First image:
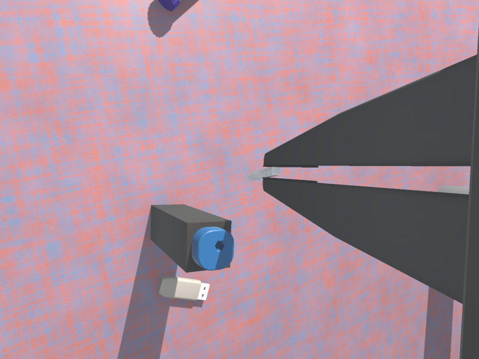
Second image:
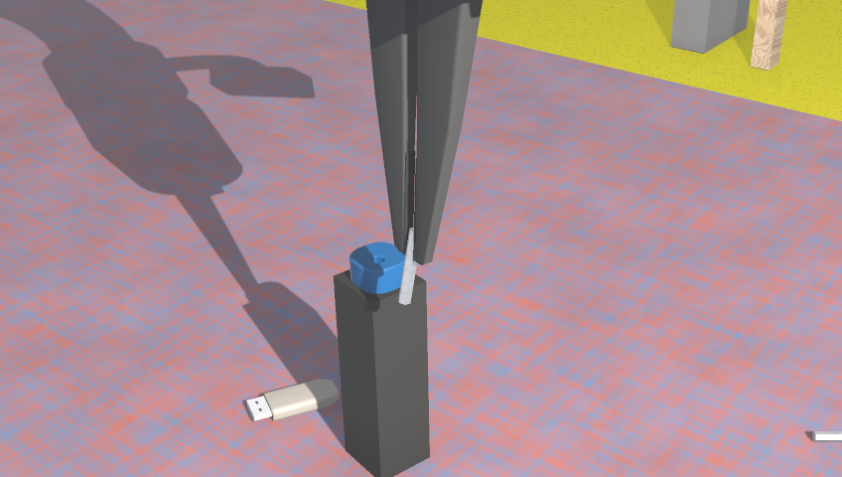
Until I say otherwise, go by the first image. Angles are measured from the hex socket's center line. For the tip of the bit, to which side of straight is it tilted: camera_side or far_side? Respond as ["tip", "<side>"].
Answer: ["tip", "far_side"]
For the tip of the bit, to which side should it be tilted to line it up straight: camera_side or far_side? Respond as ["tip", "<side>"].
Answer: ["tip", "camera_side"]
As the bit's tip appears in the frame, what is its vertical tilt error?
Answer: Tip tilted down
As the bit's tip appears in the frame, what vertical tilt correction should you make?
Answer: Tip tilted up
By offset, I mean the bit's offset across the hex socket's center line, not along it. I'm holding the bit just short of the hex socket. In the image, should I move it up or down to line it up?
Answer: down
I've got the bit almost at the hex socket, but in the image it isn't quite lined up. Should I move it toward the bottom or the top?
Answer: bottom
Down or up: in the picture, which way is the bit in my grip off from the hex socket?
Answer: up
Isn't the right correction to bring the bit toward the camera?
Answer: Yes
